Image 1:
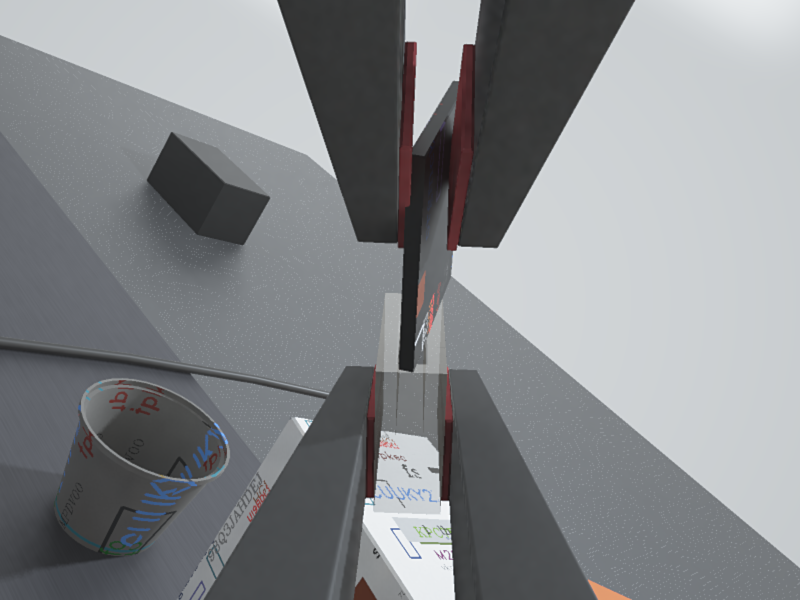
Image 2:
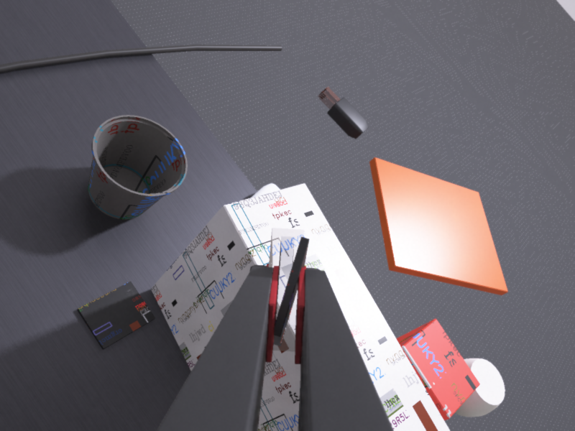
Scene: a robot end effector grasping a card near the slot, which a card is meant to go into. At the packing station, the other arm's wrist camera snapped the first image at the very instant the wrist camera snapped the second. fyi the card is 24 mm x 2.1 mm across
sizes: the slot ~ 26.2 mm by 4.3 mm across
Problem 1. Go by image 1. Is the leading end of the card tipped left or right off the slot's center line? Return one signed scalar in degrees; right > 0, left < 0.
-1
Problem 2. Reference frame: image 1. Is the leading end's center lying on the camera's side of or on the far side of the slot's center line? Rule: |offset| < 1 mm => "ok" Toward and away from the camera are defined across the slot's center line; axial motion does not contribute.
Camera's side
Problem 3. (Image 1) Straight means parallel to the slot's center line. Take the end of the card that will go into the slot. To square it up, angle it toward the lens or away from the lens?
Toward the lens
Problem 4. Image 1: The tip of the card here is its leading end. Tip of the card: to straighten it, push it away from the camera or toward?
Toward
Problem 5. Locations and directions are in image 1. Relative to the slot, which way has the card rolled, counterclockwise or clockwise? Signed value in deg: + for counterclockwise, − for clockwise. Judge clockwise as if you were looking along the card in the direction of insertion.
-13
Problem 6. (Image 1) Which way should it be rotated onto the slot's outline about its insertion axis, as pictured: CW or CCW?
CCW
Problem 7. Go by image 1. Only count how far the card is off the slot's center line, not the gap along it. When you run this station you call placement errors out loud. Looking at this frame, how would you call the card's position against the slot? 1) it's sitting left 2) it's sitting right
2
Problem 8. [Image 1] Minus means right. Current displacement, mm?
-2.1 mm
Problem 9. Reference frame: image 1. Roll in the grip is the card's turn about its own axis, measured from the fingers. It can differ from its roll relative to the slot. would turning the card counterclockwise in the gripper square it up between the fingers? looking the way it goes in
yes
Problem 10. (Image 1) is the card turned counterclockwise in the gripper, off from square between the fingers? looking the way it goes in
no
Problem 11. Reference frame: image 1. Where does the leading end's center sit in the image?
(426, 320)
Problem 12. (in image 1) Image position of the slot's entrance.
(412, 328)
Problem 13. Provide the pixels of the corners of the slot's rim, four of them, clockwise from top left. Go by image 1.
(401, 299), (425, 300), (425, 363), (397, 362)
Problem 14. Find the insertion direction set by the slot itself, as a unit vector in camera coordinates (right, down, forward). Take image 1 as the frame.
[-0.02, 0.93, 0.36]
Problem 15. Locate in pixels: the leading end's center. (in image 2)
(289, 304)
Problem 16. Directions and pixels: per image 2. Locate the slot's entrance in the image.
(284, 273)
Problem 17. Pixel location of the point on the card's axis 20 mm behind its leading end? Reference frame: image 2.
(290, 293)
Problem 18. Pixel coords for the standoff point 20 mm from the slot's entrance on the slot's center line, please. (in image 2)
(285, 242)
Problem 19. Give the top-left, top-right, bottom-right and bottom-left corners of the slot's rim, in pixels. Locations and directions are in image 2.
(280, 236), (294, 237), (289, 314), (275, 313)
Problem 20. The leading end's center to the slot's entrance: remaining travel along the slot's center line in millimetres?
6.9 mm
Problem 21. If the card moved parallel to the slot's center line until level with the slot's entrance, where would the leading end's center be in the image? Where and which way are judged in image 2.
(289, 313)
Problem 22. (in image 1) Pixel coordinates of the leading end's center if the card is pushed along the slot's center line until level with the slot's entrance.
(425, 363)
